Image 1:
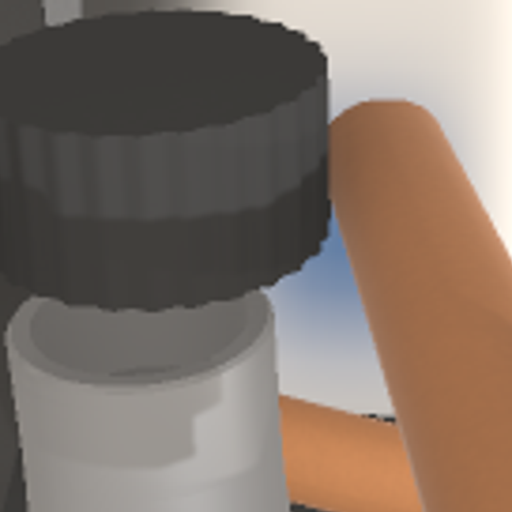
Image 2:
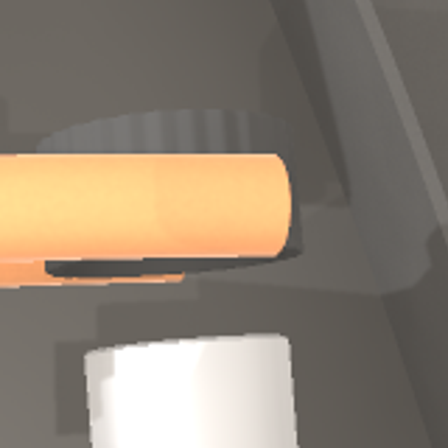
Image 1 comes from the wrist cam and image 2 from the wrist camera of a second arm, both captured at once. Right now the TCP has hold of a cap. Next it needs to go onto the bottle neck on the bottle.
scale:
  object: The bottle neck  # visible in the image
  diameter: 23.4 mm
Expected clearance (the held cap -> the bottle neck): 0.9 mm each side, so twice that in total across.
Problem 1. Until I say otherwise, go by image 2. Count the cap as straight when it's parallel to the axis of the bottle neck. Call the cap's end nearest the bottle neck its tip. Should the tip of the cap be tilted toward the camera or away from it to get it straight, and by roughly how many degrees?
Toward the camera, 2°
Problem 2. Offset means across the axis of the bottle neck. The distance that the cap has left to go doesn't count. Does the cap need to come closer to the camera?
No.
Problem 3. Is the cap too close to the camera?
Yes.
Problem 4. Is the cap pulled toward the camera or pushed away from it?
pulled
